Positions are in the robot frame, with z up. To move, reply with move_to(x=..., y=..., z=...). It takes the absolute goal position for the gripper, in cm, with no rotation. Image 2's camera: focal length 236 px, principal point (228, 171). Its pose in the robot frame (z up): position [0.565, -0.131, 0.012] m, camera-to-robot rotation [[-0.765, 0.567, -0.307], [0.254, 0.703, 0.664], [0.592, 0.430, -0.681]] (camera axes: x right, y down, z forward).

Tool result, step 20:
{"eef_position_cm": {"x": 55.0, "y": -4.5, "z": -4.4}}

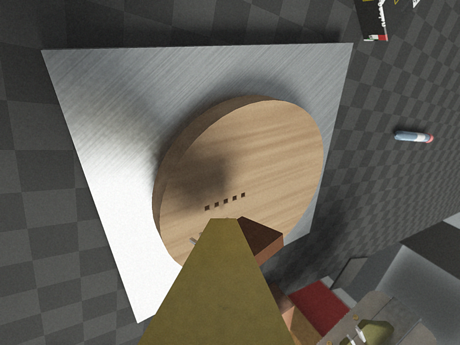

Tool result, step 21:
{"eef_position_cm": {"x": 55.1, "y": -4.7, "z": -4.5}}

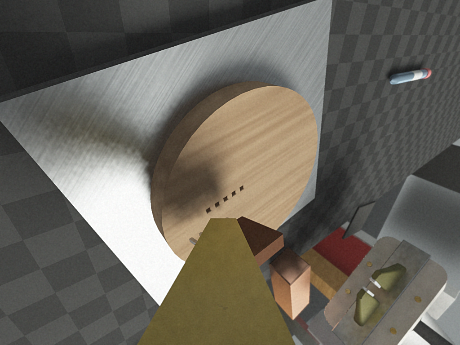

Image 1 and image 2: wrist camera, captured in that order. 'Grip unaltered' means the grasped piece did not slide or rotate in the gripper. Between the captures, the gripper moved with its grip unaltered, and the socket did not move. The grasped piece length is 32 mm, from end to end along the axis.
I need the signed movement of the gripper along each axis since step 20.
{"x": 0.1, "y": -0.2, "z": -0.1}
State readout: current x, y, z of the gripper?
{"x": 55.1, "y": -4.7, "z": -4.5}
